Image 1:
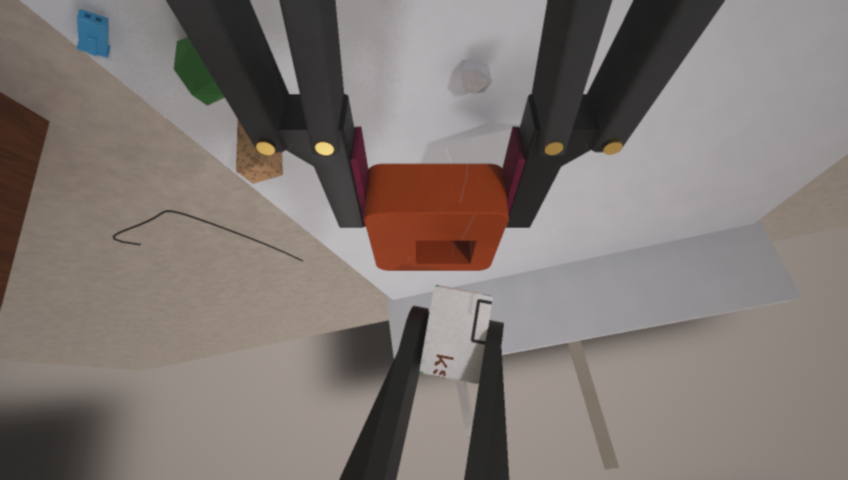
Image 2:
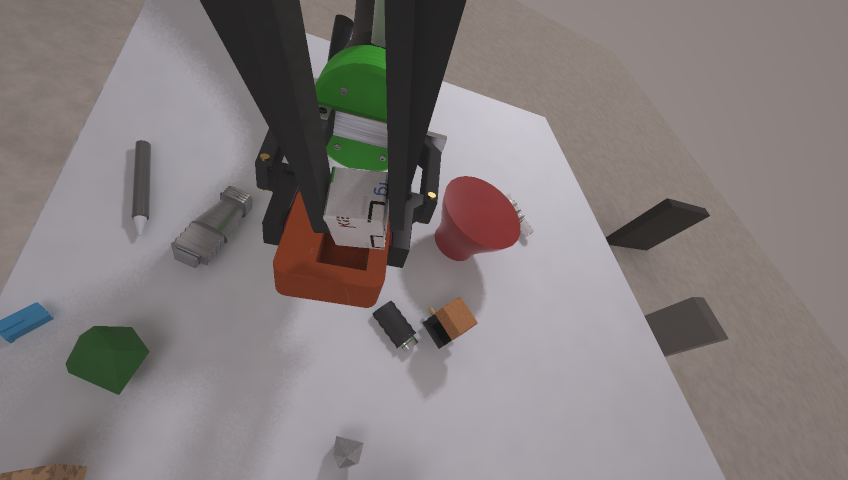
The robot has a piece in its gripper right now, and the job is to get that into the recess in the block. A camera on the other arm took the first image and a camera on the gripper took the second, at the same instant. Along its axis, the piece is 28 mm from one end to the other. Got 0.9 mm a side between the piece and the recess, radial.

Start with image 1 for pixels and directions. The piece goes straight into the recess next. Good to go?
No. Tilt the piece's tail end 12° right and 19° towards the camera, pivoting on its leading end. Move the piece 5.6 mm left and 0.9 mm away from the camera. Then push it straight in.

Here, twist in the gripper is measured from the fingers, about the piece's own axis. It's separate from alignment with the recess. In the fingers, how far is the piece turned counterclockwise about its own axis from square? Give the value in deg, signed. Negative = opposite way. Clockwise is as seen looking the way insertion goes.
-7

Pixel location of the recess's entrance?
[444, 253]

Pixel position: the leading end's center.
[462, 289]

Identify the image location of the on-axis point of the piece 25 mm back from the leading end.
[449, 364]

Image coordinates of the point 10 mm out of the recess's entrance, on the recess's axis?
[445, 279]

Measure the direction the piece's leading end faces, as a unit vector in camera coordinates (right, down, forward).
[0.18, -0.98, 0.13]

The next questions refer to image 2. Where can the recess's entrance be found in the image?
[345, 246]

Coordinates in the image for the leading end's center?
[363, 225]

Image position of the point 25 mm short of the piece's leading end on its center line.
[357, 197]

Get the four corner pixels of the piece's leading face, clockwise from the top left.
[344, 204], [387, 208], [382, 248], [338, 244]

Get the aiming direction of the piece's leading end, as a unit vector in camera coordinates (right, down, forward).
[-0.08, 0.32, 0.94]

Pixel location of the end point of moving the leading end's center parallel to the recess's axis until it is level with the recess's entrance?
[358, 246]

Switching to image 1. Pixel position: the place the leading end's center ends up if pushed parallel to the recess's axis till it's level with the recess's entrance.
[460, 251]

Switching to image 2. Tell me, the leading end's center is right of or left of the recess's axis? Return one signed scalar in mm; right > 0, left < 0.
5.5

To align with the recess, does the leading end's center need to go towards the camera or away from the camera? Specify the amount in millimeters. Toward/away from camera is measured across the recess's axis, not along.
Towards, 1.4 mm

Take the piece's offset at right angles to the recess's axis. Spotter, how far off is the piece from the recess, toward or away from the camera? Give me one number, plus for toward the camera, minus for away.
-1.4 mm
